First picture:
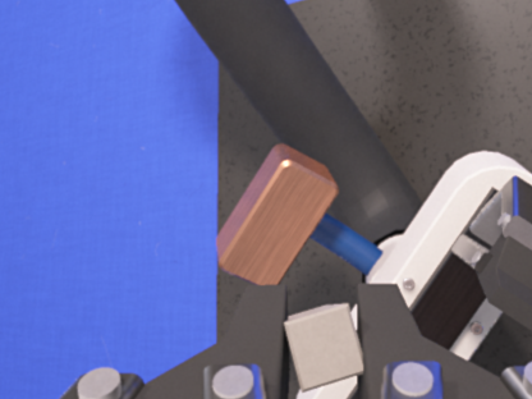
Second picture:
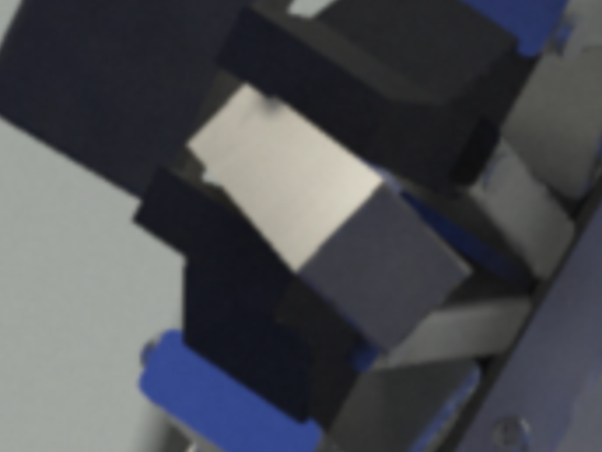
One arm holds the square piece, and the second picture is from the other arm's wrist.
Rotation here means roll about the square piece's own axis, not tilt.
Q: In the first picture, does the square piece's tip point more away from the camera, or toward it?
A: away

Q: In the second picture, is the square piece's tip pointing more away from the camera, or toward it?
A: toward

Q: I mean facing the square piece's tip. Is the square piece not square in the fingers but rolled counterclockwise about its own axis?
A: no
